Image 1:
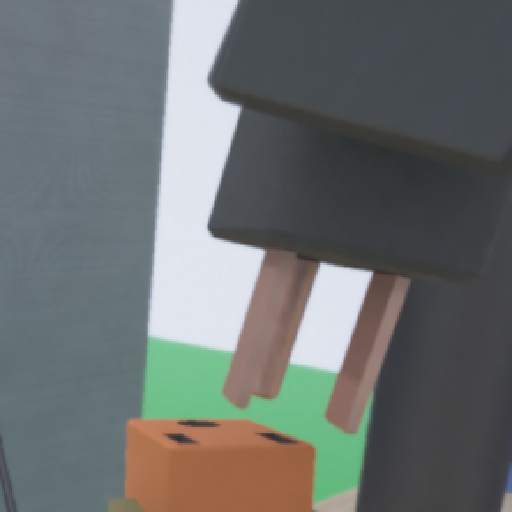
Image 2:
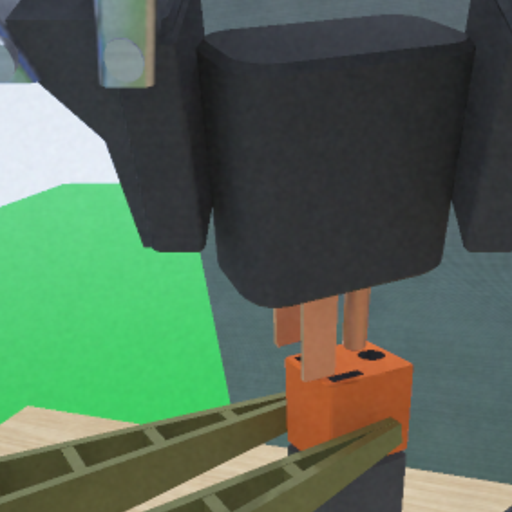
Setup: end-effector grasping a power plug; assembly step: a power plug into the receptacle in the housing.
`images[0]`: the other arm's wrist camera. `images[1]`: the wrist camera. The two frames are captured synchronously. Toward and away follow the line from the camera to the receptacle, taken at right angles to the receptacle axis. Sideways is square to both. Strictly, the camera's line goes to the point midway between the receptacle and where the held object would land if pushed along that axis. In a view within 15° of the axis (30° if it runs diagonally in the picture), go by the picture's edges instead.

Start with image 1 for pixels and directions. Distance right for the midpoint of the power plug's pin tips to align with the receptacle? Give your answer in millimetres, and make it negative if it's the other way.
-7.0
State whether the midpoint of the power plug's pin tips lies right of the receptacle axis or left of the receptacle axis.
Right
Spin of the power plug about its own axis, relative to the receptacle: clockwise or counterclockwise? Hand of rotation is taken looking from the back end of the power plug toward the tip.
Clockwise
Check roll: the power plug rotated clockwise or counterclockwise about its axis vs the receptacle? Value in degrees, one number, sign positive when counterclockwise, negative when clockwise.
-6.7
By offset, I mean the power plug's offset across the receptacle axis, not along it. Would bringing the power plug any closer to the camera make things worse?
Yes
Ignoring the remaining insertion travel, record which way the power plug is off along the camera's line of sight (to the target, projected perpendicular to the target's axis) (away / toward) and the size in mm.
Toward, 5.7 mm
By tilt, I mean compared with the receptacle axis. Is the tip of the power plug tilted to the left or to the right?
The tip is tilted to the left.
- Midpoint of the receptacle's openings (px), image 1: [213, 431]
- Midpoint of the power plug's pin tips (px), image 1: [272, 405]
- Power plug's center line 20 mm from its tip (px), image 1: [322, 247]
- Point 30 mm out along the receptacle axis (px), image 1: [222, 206]
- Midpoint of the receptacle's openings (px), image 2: [348, 360]
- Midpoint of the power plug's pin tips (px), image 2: [327, 353]
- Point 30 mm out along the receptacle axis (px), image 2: [352, 209]
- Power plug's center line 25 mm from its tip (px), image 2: [331, 230]
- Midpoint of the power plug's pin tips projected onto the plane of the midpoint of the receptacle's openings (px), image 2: [327, 375]
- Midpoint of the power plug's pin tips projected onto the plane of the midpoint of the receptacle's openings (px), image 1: [270, 442]
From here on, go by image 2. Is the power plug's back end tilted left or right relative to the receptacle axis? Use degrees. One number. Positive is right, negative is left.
1.4
